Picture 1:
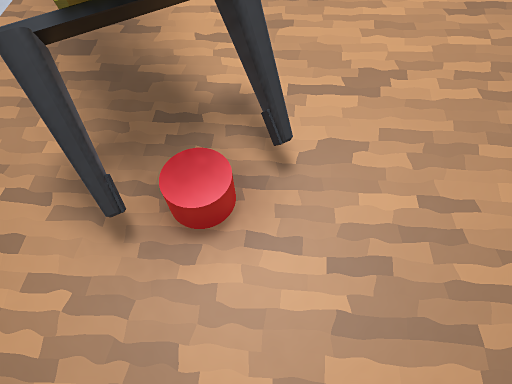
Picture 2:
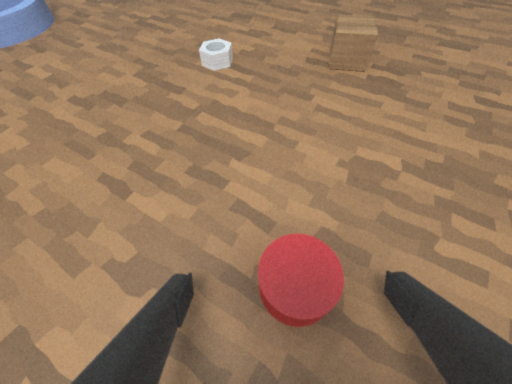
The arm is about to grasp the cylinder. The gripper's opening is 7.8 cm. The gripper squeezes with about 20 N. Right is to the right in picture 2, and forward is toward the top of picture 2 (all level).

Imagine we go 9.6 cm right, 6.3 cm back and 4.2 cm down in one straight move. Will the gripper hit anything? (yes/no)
yes
